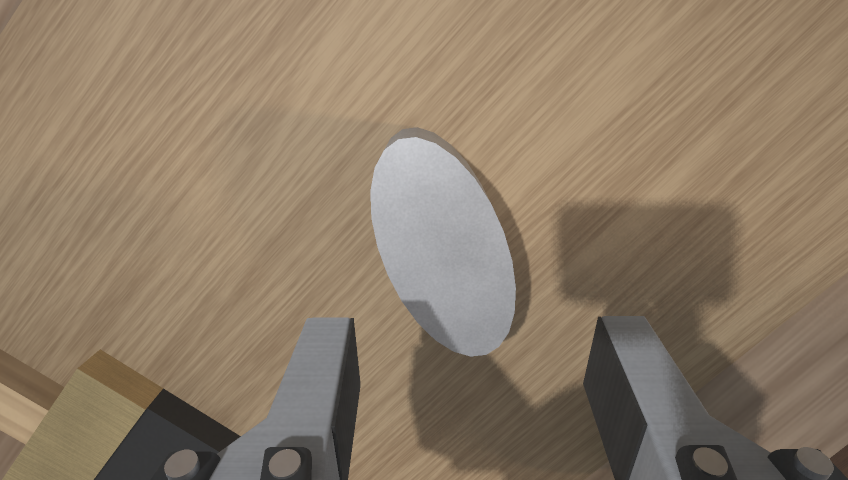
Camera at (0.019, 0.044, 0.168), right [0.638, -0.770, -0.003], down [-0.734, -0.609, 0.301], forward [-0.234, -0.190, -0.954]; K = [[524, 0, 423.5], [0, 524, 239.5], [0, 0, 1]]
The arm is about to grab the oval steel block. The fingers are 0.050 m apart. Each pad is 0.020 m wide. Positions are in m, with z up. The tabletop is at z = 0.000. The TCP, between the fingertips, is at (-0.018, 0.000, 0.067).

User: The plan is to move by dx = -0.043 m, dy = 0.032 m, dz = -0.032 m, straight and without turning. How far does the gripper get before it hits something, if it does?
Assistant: All the way

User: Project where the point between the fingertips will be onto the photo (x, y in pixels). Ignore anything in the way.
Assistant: (276, 332)

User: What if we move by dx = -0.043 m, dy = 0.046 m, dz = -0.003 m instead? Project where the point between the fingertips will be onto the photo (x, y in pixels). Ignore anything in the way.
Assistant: (191, 360)

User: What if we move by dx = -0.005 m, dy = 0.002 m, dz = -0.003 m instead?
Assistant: (448, 354)

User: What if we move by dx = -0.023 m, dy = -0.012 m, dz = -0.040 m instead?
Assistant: (442, 358)
